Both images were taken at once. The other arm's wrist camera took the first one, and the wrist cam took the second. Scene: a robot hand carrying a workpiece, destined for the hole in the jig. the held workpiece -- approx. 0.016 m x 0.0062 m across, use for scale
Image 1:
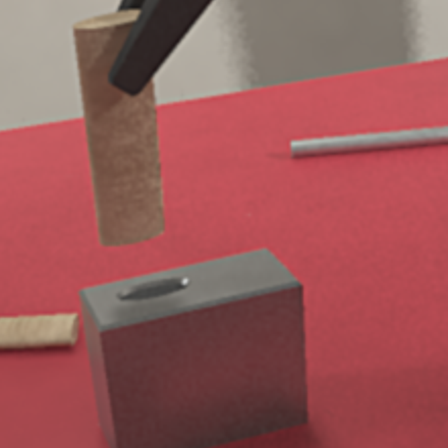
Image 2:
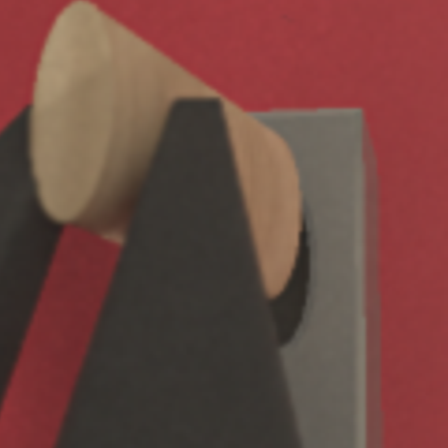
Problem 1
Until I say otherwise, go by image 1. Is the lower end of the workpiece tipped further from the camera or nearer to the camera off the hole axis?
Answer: further

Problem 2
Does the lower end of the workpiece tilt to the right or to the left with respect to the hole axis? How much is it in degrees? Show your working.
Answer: Lower end at (132, 236)
50 mm back along its center line: (112, 31)
If it were straight, that would be at (105, 18)
The difference has a component of 5.3 px to the right
At about 4.83 px/mm, that's 5.3 / 4.83 = 1.1 mm
Its back end leans asin(1.1 / 50) = 1° that way, so its lower end points to the left
So: left, 1°
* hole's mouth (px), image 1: (153, 289)
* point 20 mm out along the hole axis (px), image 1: (144, 212)
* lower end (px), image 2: (271, 214)
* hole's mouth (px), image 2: (277, 265)
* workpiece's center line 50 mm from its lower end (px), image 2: (85, 114)
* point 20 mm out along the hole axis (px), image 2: (256, 241)
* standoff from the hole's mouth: 14.4 mm
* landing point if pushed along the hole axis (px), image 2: (284, 232)
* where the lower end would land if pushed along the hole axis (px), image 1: (139, 290)

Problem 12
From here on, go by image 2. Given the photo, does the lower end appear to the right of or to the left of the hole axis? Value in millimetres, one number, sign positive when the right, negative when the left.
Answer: 0.6

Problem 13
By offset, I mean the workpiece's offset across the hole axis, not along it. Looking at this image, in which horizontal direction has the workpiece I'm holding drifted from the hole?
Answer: To the right.

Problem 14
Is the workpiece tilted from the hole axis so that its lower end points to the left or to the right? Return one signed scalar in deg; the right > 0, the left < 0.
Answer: 10

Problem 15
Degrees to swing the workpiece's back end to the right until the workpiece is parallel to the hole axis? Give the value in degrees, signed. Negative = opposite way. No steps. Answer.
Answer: 10
